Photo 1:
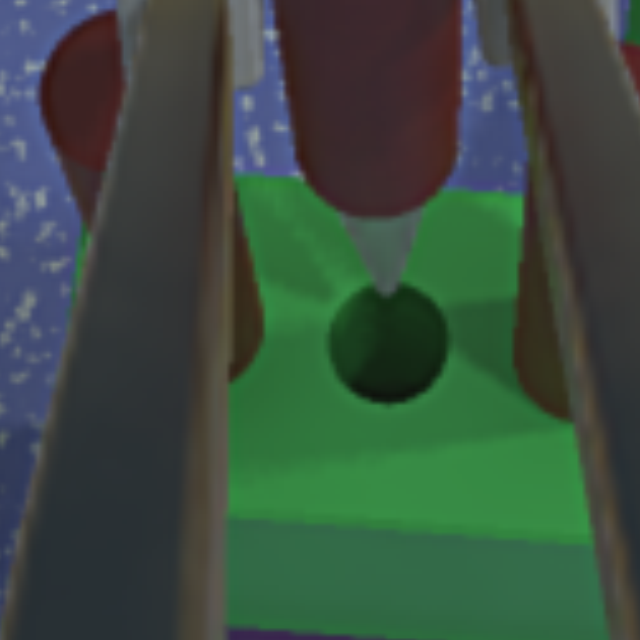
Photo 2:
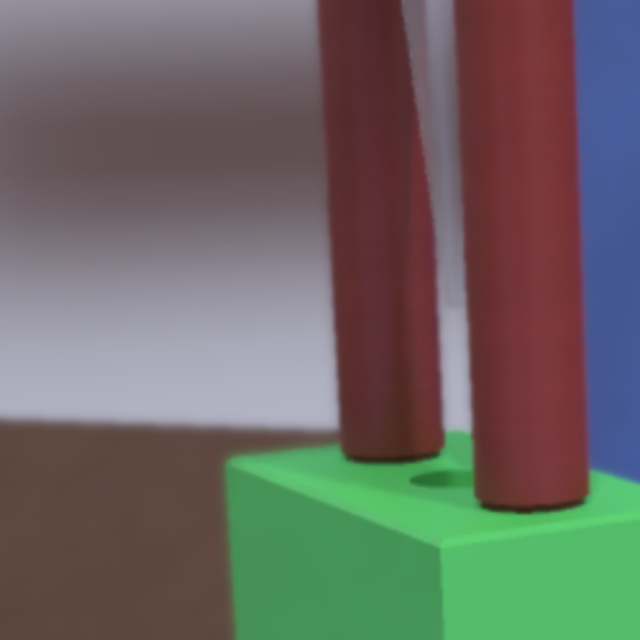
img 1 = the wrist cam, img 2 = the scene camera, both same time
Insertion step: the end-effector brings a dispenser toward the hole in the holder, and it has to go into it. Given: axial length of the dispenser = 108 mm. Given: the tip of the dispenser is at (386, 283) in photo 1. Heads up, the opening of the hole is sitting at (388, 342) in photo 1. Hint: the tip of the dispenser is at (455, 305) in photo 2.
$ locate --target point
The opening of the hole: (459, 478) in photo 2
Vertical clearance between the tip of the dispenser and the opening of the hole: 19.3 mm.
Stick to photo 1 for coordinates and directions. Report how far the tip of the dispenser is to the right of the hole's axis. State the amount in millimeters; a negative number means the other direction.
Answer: 0

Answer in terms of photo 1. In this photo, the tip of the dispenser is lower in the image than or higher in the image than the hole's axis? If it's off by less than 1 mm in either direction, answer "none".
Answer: none

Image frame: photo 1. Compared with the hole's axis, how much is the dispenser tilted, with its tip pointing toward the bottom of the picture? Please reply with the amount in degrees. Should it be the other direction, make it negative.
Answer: 0.1
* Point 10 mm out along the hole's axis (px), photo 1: (386, 314)
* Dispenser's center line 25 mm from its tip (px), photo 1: (380, 197)
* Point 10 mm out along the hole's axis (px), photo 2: (455, 389)
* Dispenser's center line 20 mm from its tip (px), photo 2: (447, 120)
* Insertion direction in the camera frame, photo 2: [0.03, 0.97, 0.22]
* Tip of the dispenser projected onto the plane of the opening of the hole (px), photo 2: (462, 478)
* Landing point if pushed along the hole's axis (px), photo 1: (391, 339)
